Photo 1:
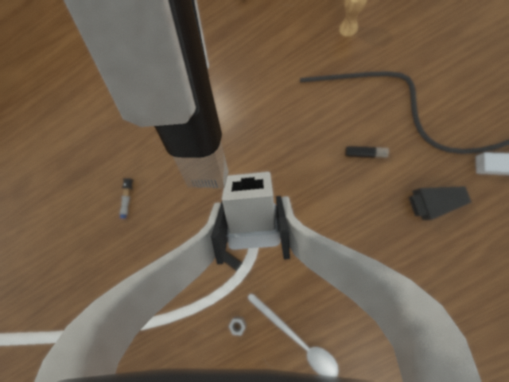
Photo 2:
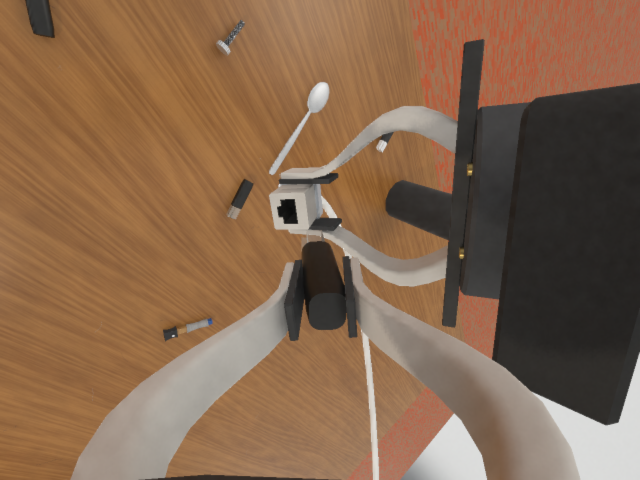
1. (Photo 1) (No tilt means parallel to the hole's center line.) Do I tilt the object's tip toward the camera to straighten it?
Yes.
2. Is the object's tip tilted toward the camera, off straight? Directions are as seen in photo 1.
No.
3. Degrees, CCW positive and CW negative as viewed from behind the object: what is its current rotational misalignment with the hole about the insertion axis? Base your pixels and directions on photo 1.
-7.8°
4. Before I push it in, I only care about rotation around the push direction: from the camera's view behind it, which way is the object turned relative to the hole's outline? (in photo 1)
Clockwise
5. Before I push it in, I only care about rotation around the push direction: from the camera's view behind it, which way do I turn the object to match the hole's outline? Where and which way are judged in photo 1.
Counterclockwise
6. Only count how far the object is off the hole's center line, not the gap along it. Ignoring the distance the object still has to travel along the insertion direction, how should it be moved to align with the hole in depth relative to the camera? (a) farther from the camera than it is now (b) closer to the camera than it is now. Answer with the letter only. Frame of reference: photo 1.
a
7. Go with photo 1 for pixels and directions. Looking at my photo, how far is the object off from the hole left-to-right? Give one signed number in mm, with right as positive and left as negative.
-12.7 mm
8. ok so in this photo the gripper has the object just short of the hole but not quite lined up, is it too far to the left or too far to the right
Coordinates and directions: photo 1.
too far to the left
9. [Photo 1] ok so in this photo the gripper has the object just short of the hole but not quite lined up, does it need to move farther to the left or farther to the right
farther to the right
